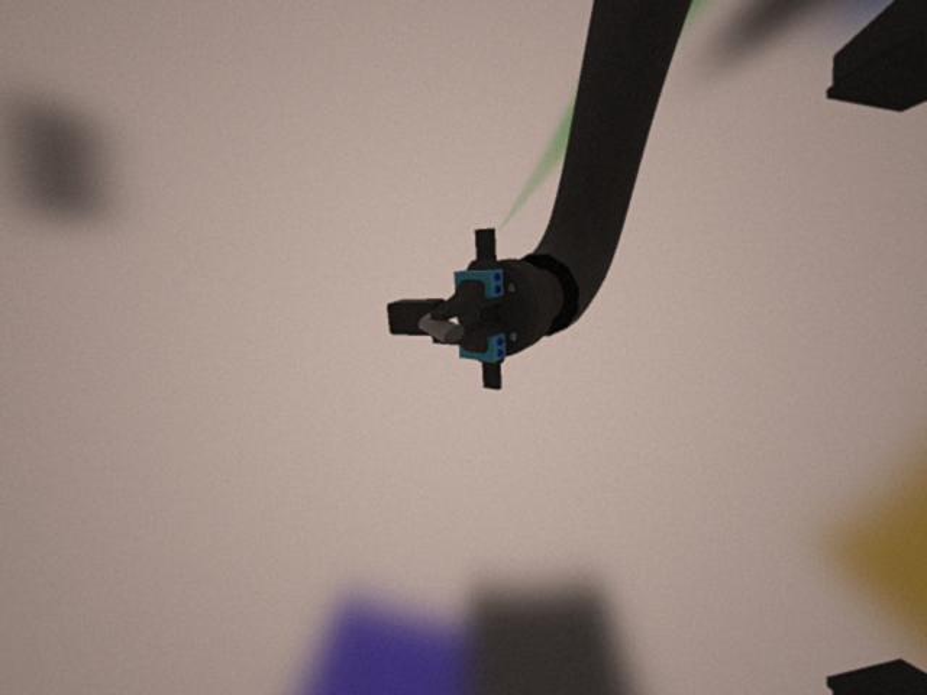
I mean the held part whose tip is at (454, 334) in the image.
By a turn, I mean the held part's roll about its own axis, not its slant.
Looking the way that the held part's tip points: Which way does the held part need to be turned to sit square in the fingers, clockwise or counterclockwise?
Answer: Counterclockwise
